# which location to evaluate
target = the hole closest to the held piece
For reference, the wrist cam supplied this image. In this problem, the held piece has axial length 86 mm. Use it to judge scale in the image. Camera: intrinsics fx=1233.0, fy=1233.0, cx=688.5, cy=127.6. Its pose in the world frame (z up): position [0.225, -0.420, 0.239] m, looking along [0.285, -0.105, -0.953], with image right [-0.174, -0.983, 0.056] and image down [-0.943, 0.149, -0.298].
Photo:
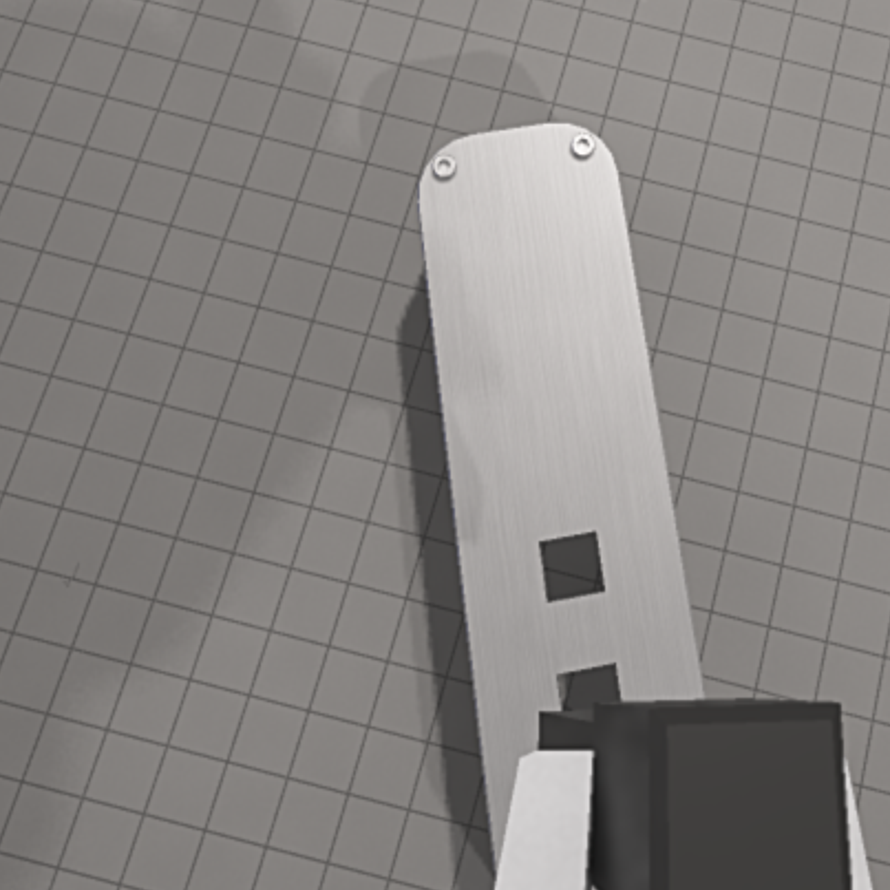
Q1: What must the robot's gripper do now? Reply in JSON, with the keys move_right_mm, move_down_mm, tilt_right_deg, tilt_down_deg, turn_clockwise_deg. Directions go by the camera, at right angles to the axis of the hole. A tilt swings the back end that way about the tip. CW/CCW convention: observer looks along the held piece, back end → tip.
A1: {"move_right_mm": 1.2, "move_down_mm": -0.5, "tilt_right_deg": -9, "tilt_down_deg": 7, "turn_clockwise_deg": -10}
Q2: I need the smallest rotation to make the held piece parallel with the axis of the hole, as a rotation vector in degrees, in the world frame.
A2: [-10, -5, 0]
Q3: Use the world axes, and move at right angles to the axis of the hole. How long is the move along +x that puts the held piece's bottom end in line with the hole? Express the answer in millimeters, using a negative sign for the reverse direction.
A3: 0
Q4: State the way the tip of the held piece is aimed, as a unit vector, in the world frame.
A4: [-0.09, 0.17, -0.98]
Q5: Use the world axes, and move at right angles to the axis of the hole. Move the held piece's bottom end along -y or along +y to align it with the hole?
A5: -y
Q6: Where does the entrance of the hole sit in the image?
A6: (590, 700)
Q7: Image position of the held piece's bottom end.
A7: (574, 751)
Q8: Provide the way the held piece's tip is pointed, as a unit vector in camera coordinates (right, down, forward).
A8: [-0.21, 0.40, 0.89]
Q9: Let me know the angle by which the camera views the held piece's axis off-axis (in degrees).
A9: 8
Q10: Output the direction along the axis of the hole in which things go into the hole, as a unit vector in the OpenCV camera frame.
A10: [-0.06, 0.30, 0.95]
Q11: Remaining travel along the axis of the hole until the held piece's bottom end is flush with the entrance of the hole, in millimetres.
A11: Can't tell exactly when looking along the axis: roughly 25 to 47 mm. A side view would settle it.
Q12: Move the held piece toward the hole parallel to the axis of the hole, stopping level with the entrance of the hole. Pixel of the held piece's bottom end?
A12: (582, 704)
